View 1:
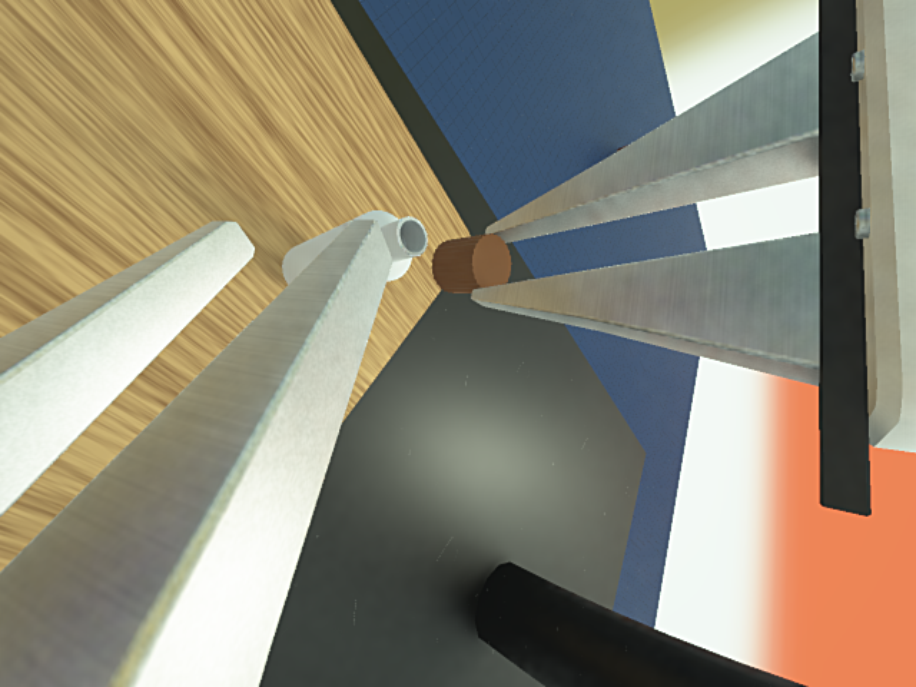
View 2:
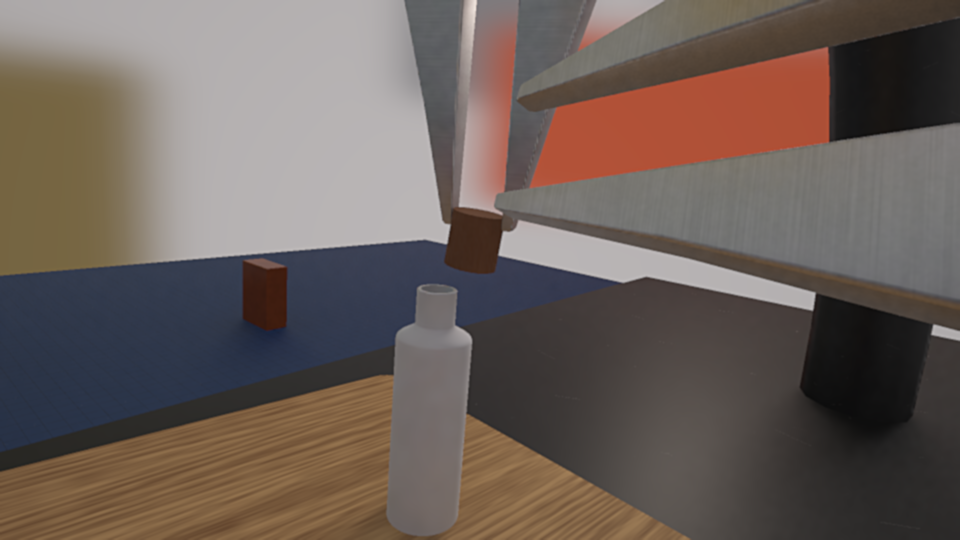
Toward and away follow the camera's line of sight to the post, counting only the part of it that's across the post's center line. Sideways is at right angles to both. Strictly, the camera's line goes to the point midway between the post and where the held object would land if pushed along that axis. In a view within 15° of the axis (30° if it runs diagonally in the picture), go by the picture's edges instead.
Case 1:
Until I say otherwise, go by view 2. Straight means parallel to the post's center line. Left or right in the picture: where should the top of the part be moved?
Left

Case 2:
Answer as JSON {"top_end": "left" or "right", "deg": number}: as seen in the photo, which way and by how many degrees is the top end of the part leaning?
{"top_end": "right", "deg": 6}

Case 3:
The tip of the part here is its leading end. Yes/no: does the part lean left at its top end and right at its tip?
no

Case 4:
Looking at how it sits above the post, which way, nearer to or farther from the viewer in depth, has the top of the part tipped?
Toward the viewer

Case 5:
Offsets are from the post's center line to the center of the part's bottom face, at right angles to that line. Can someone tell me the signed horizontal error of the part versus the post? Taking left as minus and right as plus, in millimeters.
+13.3 mm

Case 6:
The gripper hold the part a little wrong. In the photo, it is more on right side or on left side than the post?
Right side

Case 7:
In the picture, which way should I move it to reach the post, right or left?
left

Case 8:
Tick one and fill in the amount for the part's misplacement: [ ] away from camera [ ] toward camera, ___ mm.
Away from camera, 14.4 mm
